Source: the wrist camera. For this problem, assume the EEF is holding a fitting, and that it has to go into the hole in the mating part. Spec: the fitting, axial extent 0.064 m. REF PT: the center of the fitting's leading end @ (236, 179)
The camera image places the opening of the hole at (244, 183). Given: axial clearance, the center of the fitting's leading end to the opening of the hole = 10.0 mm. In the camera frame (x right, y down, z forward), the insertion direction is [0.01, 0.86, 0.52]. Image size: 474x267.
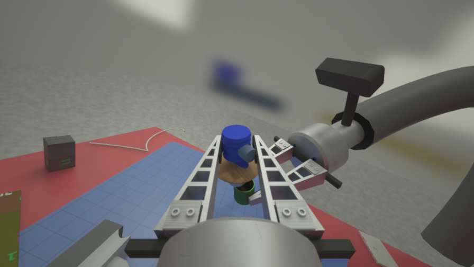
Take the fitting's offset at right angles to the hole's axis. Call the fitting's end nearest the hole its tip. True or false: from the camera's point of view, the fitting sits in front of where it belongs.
True
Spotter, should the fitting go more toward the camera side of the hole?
No
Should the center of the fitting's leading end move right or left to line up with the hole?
right
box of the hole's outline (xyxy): [234, 176, 253, 191]
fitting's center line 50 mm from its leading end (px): (236, 143)
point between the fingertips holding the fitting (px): (237, 139)
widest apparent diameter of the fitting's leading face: 19 px
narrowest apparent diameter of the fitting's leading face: 14 px
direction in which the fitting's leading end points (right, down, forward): [0.01, 0.86, 0.52]
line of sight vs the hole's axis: 41°
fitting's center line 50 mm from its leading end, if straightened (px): (236, 143)
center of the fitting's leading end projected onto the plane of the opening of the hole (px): (236, 185)
